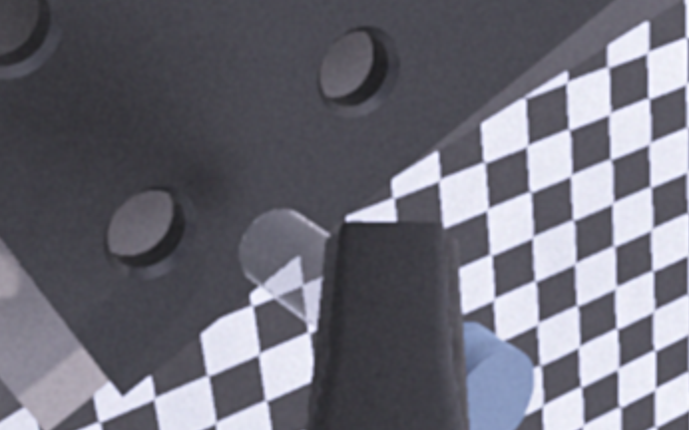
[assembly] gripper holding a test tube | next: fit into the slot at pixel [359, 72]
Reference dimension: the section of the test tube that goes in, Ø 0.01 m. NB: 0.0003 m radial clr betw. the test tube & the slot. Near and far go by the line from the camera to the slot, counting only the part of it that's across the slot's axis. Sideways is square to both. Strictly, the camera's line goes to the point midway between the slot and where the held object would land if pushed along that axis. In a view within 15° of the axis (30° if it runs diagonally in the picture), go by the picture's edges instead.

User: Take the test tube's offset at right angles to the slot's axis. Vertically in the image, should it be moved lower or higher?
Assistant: Higher

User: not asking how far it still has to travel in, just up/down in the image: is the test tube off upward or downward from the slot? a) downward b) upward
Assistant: a

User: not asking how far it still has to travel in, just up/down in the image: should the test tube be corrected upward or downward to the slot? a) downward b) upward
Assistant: b

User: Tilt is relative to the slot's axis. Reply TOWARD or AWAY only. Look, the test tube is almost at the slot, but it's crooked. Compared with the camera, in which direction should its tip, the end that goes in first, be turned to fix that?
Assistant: AWAY

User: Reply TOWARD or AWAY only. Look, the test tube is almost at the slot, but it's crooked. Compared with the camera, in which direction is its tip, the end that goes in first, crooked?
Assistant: TOWARD

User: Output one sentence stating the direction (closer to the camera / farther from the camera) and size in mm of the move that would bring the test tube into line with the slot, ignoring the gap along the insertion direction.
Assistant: Move it 2.8 mm farther from the camera.

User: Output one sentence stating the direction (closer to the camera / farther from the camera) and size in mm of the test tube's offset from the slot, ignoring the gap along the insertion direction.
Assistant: The test tube is 2.8 mm closer to the camera.
